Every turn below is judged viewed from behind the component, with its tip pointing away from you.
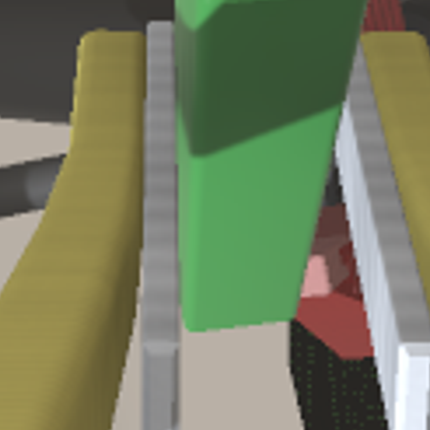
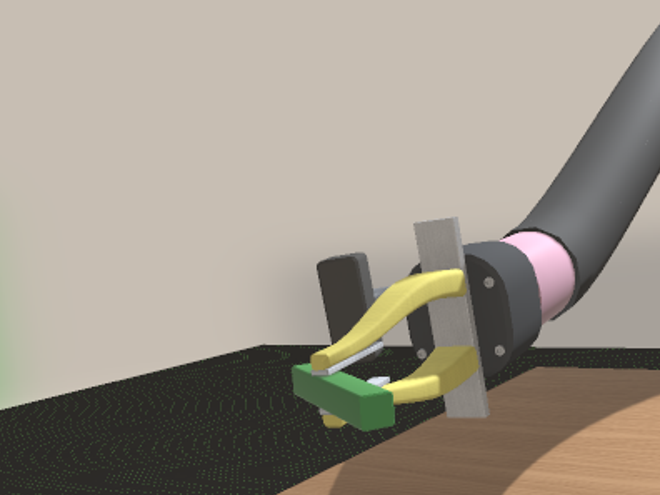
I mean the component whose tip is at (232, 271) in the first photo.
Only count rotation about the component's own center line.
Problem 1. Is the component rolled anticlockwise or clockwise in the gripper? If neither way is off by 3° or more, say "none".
Anticlockwise
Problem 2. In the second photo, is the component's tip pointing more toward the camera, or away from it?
Toward
